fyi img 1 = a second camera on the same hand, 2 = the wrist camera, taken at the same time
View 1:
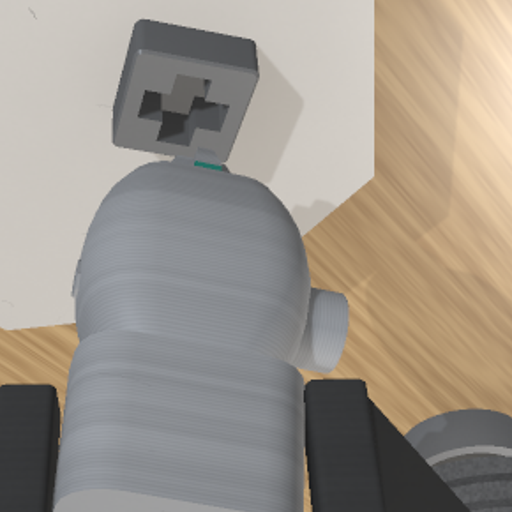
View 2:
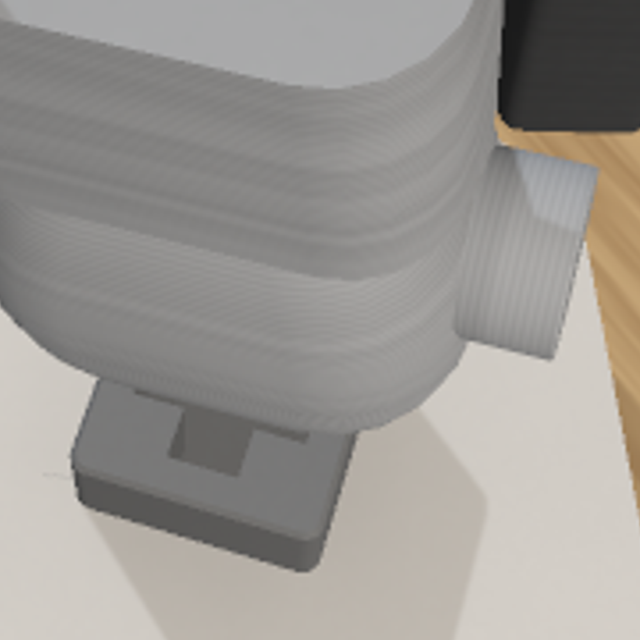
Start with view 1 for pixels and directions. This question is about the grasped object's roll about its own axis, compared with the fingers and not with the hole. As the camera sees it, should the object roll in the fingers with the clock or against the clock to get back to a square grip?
against the clock
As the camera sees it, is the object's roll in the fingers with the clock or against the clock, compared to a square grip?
with the clock
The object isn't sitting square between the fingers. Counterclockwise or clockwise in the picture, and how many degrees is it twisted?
Clockwise, 14°
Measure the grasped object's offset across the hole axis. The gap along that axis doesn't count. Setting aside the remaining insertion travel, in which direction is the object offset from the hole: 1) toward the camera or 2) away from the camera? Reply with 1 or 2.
2
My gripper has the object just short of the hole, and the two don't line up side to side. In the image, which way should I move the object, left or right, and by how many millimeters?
Left, 2.0 mm
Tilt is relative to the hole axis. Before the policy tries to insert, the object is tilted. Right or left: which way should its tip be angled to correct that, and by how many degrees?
Left, 5 degrees
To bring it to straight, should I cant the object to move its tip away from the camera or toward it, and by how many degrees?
Tip away from the camera, 4°
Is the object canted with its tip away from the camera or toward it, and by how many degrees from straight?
Tip toward the camera, 4°
